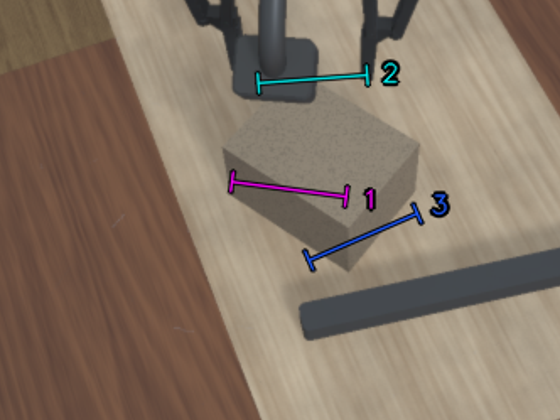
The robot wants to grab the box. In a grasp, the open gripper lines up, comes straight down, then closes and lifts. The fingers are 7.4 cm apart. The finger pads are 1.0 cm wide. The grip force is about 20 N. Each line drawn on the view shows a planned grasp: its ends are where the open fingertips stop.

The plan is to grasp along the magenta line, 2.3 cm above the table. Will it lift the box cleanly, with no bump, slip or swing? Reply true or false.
false
